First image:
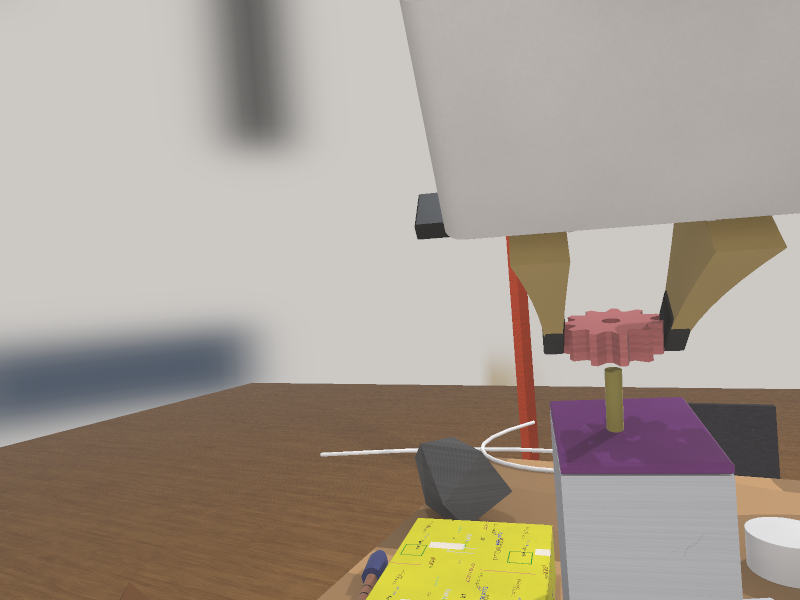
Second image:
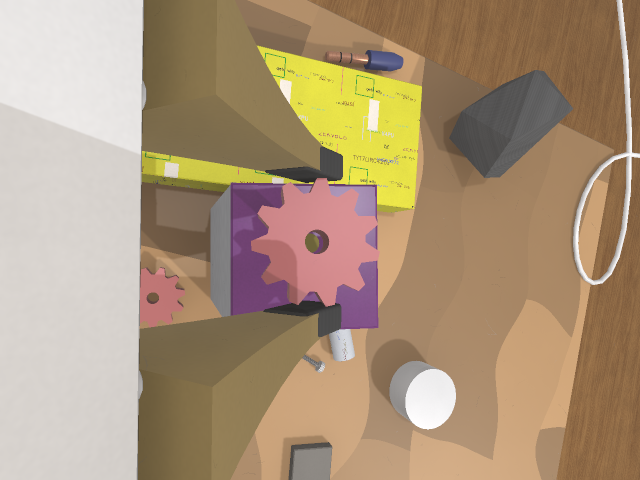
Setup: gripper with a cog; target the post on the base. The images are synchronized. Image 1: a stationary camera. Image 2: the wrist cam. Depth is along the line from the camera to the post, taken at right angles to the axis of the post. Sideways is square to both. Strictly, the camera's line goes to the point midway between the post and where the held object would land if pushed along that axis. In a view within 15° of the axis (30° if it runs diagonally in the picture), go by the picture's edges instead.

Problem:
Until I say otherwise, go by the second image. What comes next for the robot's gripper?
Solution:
It's lined up and straight, so guide it straight on.
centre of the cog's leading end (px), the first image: (612, 350)
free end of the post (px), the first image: (613, 369)
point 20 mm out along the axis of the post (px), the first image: (611, 317)
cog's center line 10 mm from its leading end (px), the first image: (611, 324)
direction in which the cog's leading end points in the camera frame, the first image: [0.14, 0.97, 0.21]
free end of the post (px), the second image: (309, 243)
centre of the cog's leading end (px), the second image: (312, 243)
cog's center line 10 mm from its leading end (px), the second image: (316, 242)
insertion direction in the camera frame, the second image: [-0.13, 0.02, 0.99]
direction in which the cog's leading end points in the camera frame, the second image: [-0.13, 0.04, 0.99]
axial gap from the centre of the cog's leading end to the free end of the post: 7.4 mm
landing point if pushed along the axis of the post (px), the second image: (309, 243)
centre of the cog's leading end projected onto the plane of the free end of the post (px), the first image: (613, 369)
